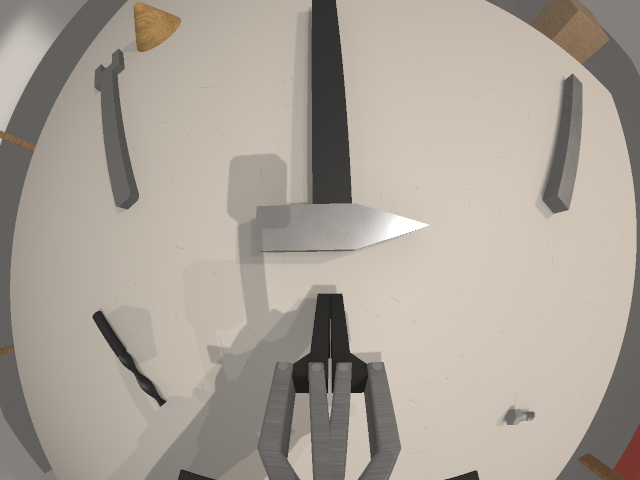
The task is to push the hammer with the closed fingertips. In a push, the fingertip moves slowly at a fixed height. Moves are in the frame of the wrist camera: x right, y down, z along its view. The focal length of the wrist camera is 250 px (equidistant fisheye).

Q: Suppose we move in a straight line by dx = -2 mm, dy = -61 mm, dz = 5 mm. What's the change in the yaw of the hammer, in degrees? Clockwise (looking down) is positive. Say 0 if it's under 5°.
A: 0

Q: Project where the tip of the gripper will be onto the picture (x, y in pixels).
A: (326, 207)

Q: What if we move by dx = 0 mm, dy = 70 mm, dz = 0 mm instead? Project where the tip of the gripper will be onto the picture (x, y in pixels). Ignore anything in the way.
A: (328, 395)
